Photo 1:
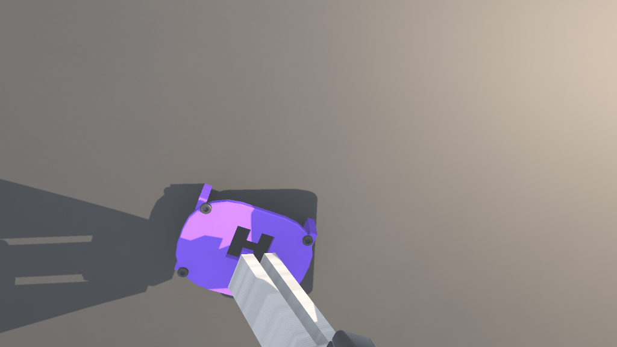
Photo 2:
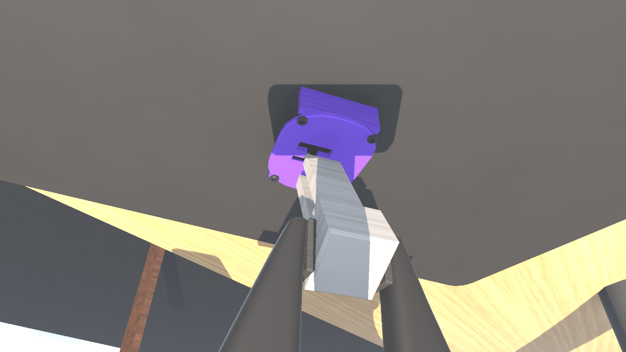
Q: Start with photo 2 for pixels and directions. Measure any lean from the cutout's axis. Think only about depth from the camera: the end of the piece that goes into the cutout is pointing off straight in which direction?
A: Away from the camera
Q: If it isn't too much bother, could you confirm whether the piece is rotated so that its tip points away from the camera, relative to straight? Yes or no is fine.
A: Yes
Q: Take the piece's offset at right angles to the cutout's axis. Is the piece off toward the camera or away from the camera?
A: toward the camera
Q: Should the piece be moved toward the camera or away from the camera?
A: away from the camera
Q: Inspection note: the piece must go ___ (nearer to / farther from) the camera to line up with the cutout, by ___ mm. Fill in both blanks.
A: Farther from, 1.2 mm
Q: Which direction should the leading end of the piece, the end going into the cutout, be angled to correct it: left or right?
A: right
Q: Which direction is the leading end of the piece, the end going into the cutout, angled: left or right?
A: left
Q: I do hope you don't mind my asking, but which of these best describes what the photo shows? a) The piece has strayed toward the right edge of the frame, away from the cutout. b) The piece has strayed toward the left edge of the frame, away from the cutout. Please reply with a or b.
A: a
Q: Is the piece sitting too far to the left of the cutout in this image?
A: No
